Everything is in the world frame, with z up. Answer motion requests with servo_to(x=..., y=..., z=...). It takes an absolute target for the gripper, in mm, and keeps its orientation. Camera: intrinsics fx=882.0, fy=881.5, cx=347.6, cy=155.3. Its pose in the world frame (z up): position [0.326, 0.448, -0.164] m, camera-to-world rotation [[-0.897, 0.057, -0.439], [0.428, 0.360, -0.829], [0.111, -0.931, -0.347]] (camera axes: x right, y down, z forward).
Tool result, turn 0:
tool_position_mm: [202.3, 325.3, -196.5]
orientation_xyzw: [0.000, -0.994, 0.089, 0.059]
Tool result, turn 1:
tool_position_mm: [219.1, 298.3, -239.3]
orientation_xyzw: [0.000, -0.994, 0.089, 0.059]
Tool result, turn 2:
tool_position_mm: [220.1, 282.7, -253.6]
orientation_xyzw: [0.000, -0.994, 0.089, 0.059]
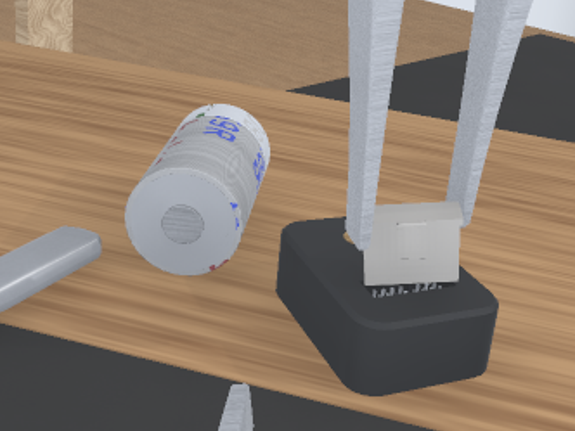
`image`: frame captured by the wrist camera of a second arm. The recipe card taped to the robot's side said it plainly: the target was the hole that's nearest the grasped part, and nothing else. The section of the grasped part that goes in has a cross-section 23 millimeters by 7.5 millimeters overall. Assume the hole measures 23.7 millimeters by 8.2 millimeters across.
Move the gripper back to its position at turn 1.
servo_to(x=219.1, y=298.3, z=-239.3)
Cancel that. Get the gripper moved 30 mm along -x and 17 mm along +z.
servo_to(x=190.1, y=282.7, z=-236.6)
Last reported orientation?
[0.000, -0.994, 0.089, 0.059]
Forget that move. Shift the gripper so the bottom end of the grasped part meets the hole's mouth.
servo_to(x=220.3, y=282.7, z=-255.9)
